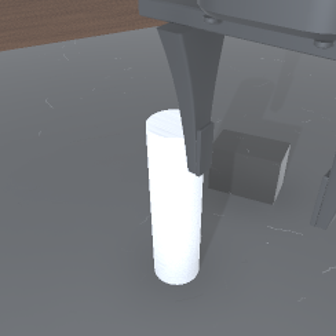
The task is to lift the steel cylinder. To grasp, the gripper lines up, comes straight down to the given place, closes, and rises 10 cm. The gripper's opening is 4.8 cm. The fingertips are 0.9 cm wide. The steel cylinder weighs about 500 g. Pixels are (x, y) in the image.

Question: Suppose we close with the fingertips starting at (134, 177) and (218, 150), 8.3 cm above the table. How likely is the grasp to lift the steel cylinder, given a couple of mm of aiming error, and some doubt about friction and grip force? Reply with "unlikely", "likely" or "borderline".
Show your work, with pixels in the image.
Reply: Way in: clear.
The fingers overlap it by 1.9 cm from their tips.
Width at the pads: 2.8 cm
Once gripped, the pads press on it about 5° from head-on.
Weight: about 500 g
Center of mass: (176, 205), 0.5 cm horizontally from the middle of where it's gripped
The pads can hold that.
Answer: likely
